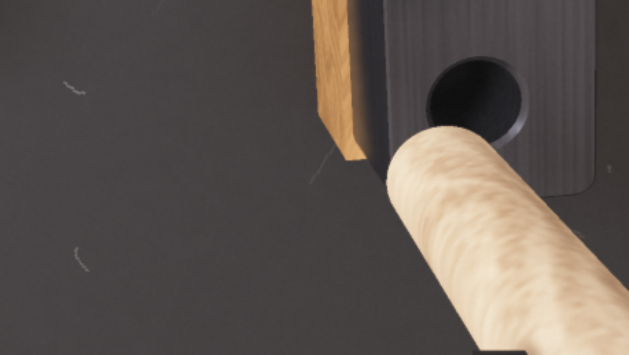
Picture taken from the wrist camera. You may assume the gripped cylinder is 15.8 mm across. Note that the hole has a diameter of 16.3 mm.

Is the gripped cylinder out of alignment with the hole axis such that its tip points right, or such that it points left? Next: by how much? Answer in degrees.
1.3° right
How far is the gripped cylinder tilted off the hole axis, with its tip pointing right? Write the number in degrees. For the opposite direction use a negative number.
1.3
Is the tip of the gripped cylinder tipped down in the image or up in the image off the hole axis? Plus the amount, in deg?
0.4° down
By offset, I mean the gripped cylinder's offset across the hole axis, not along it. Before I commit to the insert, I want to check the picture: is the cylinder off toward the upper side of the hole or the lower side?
It's off toward the upper side in the picture.
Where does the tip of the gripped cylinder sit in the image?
(443, 179)
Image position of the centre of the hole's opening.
(477, 105)
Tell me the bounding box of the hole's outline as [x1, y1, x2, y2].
[432, 61, 523, 148]
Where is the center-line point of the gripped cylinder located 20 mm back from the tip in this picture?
(488, 238)
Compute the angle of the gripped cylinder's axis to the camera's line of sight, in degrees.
25.8
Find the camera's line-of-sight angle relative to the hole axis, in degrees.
25.4
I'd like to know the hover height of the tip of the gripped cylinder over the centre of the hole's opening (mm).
44.2
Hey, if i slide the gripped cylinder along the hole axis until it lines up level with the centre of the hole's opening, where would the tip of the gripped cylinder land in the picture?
(369, 88)
